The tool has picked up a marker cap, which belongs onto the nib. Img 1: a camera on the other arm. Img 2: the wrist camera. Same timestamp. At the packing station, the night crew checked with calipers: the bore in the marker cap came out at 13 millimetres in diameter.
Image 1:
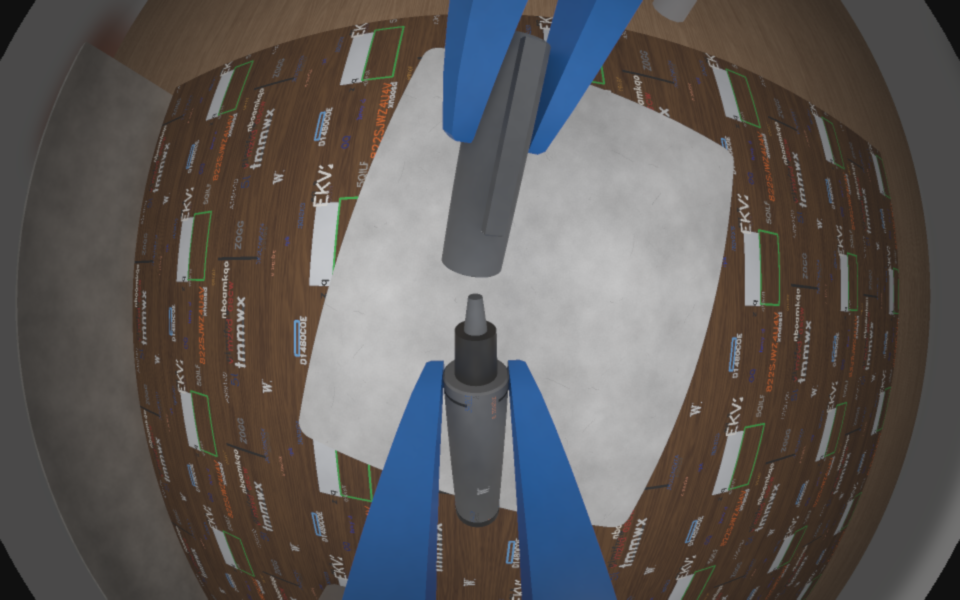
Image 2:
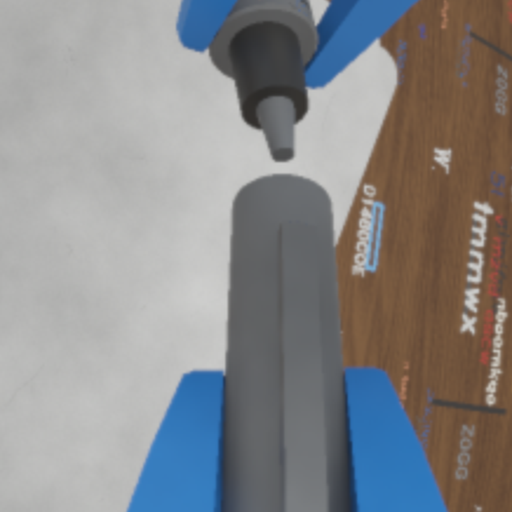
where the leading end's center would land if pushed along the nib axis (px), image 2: (275, 170)
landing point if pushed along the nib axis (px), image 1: (471, 290)

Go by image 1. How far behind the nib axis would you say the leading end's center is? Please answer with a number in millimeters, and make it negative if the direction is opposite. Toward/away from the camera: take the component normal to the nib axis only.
4
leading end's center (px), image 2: (282, 207)
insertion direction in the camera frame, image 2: [-0.14, -0.85, 0.51]
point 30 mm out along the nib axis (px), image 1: (474, 176)
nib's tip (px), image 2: (283, 155)
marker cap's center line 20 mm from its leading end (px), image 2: (283, 314)
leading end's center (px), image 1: (471, 264)
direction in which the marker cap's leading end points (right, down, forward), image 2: [-0.01, -0.77, 0.63]
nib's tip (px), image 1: (475, 296)
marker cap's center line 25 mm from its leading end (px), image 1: (490, 167)

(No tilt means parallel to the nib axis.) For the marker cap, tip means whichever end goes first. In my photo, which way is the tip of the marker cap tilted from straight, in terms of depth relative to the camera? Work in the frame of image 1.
Away from the camera

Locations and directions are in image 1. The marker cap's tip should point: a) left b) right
b

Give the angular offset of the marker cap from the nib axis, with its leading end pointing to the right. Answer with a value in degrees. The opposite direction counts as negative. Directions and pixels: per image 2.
6

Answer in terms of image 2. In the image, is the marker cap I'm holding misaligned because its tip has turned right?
Yes
